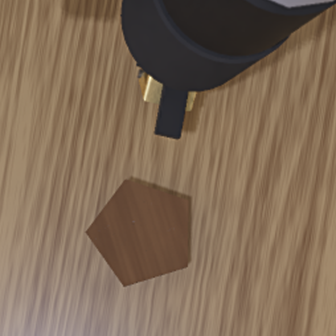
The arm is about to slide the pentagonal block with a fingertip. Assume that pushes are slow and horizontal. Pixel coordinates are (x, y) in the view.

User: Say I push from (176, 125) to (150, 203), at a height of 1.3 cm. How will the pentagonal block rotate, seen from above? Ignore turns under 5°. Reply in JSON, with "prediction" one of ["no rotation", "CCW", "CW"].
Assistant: {"prediction": "no rotation"}
